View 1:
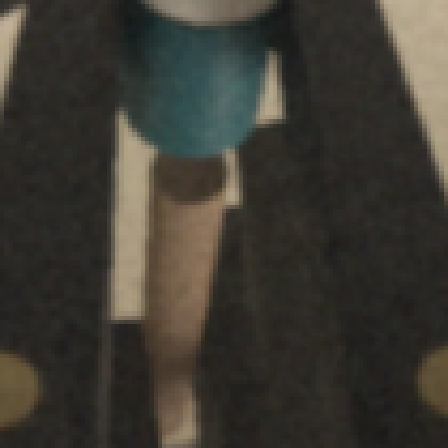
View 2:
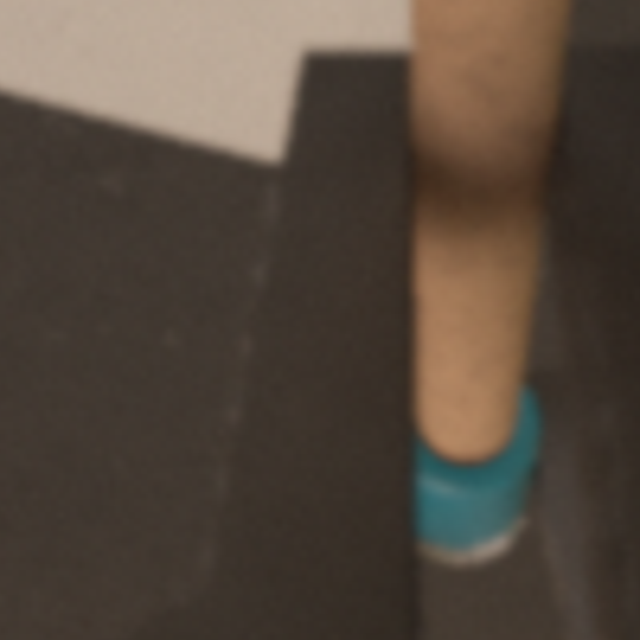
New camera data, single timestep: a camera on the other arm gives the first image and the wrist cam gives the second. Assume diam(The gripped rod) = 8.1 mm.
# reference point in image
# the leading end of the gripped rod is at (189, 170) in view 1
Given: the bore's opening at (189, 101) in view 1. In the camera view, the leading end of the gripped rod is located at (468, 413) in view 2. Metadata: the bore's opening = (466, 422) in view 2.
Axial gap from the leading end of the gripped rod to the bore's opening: 9 mm
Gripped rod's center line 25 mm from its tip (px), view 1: (177, 278)
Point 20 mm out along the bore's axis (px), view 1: (177, 205)

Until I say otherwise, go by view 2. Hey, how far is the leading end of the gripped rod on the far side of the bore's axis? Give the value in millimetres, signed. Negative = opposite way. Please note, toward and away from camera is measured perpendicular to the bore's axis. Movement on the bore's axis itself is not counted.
-2

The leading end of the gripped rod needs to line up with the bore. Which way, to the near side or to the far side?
Far side
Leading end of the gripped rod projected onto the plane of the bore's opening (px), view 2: (465, 447)
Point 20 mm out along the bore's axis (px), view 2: (473, 334)
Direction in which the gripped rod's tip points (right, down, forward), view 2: [0.03, 0.51, 0.86]
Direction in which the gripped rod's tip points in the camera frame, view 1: [0.04, -0.66, -0.75]
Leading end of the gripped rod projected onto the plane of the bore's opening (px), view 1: (196, 121)
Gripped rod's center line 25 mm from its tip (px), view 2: (475, 287)
